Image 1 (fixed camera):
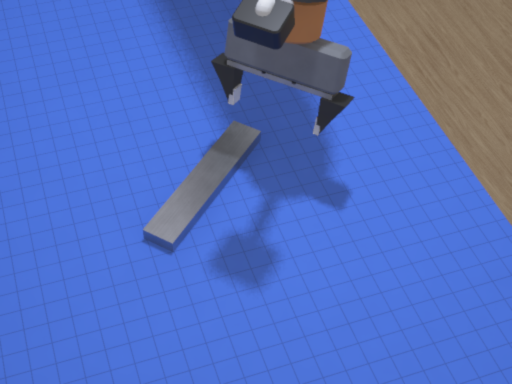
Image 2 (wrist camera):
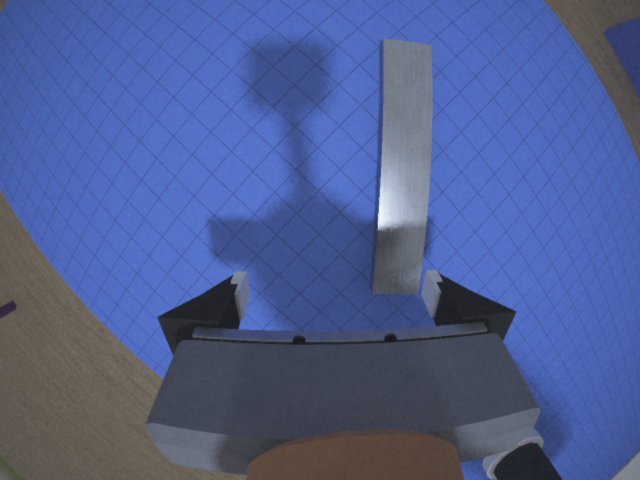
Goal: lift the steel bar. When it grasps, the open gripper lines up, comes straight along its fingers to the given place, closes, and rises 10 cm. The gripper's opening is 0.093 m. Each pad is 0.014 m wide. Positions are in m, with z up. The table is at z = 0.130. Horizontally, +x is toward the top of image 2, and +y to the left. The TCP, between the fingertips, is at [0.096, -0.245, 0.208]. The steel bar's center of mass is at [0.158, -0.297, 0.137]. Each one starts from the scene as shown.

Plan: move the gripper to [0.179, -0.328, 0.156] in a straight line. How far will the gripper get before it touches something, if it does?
All the way

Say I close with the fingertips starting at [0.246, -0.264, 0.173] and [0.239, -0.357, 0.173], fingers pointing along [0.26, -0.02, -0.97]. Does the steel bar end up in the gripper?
No

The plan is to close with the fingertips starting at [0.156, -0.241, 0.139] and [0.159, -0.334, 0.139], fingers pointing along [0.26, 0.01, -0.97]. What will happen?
It's held firmly, and lifts cleanly.
